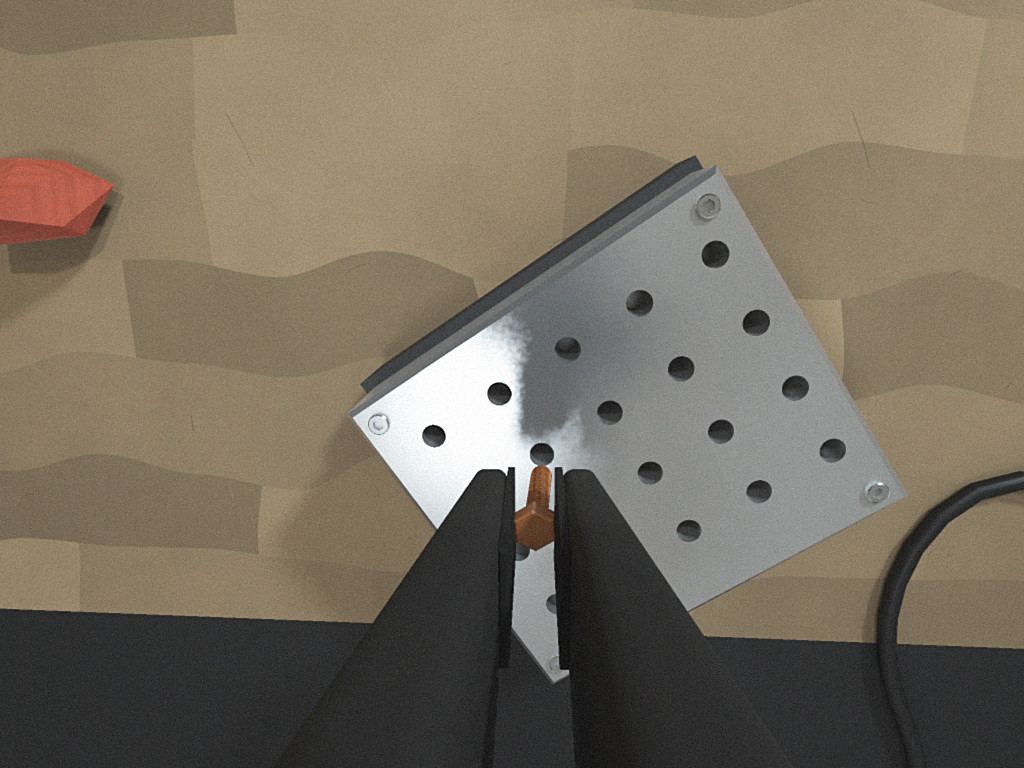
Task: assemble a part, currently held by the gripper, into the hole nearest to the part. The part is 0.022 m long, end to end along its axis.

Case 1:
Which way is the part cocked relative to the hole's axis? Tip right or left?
right
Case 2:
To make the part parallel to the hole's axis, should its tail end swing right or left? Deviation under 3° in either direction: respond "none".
none
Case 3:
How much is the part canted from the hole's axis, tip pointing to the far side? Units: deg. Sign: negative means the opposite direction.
-1
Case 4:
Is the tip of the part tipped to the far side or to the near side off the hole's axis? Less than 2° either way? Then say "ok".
ok
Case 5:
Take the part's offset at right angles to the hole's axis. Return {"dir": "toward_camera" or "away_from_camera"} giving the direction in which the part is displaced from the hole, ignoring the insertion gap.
{"dir": "toward_camera"}
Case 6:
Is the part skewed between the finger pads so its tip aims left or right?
right
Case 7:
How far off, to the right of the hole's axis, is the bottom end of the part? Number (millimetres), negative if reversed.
+0.1
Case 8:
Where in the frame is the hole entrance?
(541, 454)
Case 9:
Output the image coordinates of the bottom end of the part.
(541, 474)
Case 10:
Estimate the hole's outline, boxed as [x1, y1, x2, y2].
[529, 442, 554, 466]
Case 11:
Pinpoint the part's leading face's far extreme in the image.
(541, 484)
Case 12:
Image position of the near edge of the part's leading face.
(541, 464)
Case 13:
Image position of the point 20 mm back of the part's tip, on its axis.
(534, 526)
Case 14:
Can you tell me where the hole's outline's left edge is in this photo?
(529, 453)
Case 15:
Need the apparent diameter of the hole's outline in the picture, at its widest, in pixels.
25 px
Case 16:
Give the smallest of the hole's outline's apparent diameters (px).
23 px
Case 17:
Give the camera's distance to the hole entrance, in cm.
13.8 cm
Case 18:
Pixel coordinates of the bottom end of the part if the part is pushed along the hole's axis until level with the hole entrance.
(542, 443)
